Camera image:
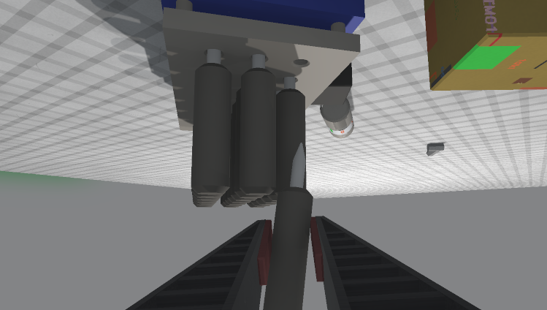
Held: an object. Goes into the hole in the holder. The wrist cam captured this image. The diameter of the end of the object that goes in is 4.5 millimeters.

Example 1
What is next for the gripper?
Swing the object's tail end 7 degrees to the right and 8 degrees further from the camera, pivoting on its tip. Shift the object 2.6 mm nearer to the camera. Then push it straight in.
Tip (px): (301, 143)
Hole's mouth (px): (300, 63)
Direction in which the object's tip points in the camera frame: [0.11, -0.95, 0.28]
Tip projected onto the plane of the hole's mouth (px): (300, 66)
